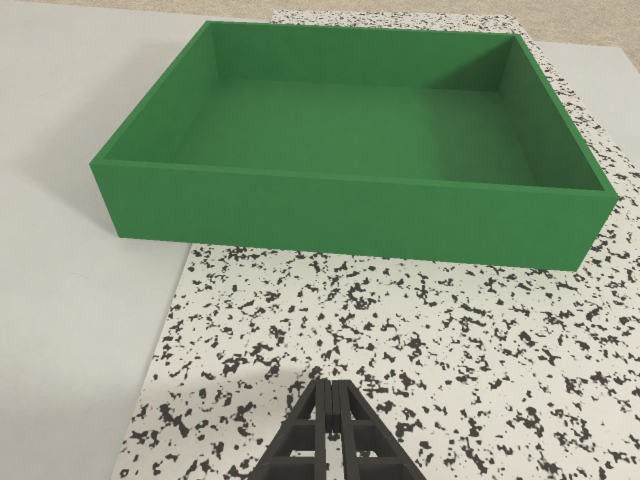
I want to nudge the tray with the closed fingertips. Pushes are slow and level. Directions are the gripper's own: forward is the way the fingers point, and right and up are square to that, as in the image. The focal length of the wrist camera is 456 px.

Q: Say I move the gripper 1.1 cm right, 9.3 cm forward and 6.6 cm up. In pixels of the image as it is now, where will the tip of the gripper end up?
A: (348, 185)

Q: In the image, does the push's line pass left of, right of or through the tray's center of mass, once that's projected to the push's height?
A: Through it

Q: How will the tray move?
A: It slides along with almost no turn.
